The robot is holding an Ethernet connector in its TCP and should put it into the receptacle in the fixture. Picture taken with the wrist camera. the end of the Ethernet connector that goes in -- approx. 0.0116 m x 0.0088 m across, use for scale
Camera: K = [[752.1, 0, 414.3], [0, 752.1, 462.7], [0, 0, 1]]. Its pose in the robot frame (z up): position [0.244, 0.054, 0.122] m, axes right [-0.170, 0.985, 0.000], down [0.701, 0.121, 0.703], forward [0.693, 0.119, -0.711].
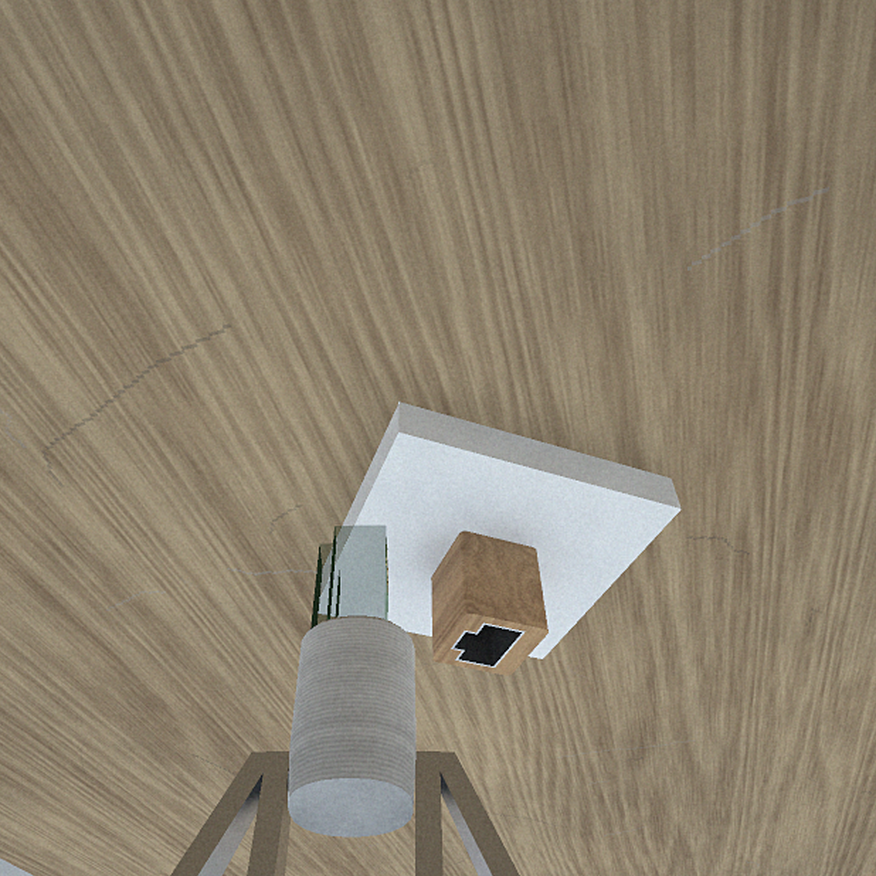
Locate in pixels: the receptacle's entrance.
(489, 646)
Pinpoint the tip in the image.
(362, 554)
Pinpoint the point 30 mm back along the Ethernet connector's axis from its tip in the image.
(352, 772)
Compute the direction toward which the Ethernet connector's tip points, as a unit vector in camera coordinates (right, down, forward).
[-0.02, -0.66, 0.75]
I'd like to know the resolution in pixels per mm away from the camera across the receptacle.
3.0
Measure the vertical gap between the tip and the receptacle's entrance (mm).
11 mm
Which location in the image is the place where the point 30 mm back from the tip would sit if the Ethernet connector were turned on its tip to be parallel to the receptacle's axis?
(348, 779)
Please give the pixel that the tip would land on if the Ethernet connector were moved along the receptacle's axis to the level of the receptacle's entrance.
(366, 494)
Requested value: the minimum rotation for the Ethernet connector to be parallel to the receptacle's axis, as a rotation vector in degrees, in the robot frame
[0, 3, 0]
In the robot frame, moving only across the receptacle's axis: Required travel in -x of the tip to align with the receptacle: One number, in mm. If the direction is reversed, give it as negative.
-36
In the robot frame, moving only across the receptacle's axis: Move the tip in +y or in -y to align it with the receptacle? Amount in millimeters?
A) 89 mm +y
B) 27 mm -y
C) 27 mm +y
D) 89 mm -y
C
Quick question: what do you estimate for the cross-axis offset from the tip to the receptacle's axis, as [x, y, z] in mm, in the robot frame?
[36.2, 27.0, 0.0]
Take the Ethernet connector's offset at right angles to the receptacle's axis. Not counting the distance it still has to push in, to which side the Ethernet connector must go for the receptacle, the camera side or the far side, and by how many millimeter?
To the far side, 41 mm.
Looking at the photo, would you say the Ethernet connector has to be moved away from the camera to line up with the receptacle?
Yes
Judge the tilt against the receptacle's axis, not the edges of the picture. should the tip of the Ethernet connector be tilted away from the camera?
no
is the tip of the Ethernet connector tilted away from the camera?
yes
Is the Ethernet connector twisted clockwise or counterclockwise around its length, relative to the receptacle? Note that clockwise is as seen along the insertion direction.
counterclockwise
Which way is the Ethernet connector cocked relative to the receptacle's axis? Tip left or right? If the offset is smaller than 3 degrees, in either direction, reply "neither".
neither
